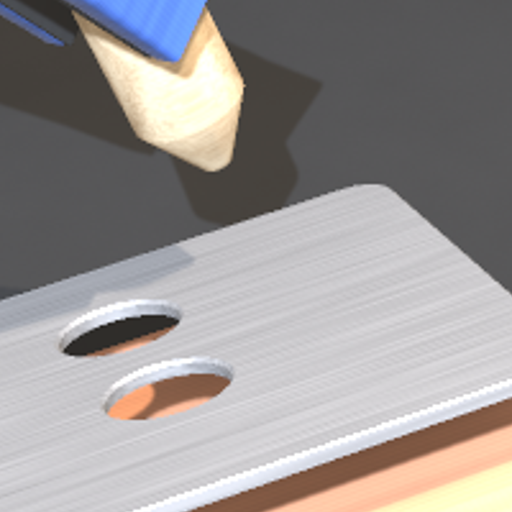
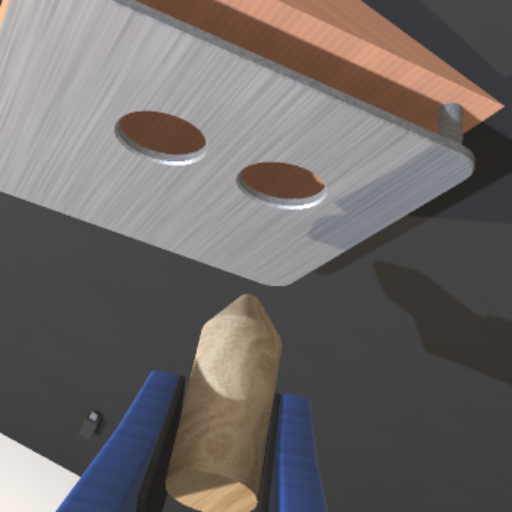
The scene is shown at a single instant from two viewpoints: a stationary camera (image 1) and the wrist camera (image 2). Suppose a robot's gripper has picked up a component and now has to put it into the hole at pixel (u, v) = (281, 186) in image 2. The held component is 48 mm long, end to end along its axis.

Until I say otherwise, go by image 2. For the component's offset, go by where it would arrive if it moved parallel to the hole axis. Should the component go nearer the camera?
Yes
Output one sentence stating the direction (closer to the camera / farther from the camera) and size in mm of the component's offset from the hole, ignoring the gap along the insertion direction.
The component is 24 mm farther from the camera.
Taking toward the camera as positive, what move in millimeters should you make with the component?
24 mm
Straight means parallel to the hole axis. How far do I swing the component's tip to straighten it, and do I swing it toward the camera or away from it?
15°, toward the camera
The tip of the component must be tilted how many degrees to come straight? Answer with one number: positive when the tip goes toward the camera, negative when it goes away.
+15°
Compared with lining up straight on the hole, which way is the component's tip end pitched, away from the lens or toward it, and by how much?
Away from the lens, 15°
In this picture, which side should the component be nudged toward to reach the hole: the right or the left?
It should be nudged toward the right.
